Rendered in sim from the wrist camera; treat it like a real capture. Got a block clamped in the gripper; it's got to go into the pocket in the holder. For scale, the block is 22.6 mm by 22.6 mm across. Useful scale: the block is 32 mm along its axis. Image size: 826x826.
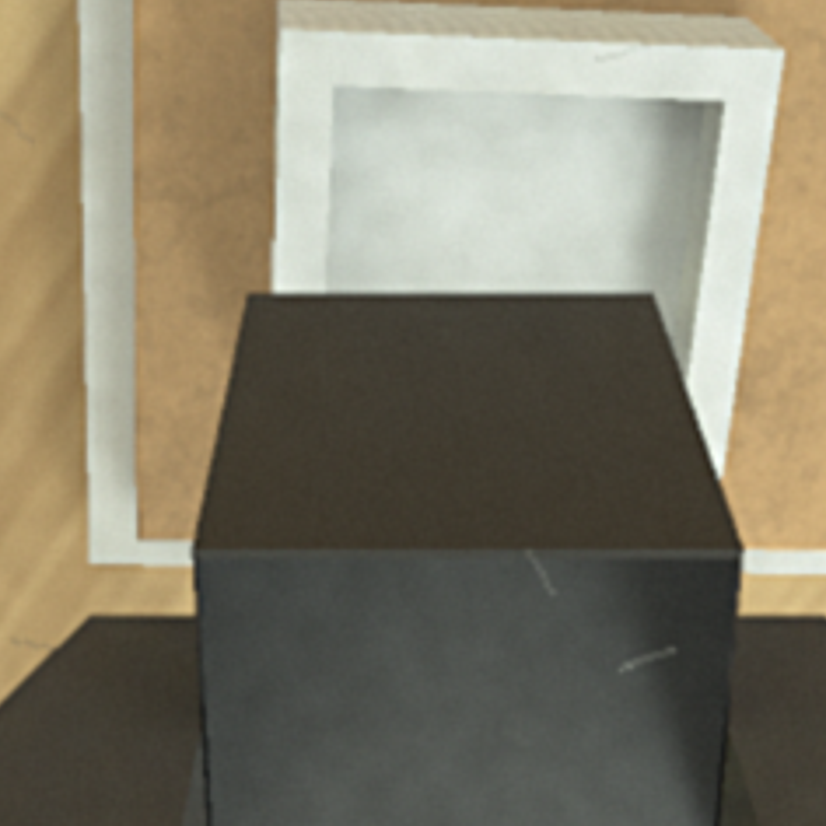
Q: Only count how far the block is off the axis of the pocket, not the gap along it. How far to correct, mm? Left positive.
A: -7.7 mm

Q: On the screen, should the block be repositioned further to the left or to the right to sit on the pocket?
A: It should be repositioned further to the right.

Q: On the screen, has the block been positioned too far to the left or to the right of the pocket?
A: It has been positioned too far to the left.

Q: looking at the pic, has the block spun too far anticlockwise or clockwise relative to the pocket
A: anticlockwise

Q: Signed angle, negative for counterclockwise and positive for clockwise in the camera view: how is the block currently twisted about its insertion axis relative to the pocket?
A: -3°

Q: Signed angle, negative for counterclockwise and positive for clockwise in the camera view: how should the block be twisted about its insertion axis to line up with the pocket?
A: 3°

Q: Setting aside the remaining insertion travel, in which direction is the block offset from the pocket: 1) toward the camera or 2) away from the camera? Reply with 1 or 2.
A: 2

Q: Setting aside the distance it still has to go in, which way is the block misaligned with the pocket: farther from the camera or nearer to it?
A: Farther

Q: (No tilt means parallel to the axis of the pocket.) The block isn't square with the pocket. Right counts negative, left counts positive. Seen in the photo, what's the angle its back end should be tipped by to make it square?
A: -4°

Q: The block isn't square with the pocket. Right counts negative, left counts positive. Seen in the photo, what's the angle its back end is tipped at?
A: 4°

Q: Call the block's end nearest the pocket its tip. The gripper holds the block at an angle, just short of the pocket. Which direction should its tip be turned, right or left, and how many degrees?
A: Left, 4 degrees
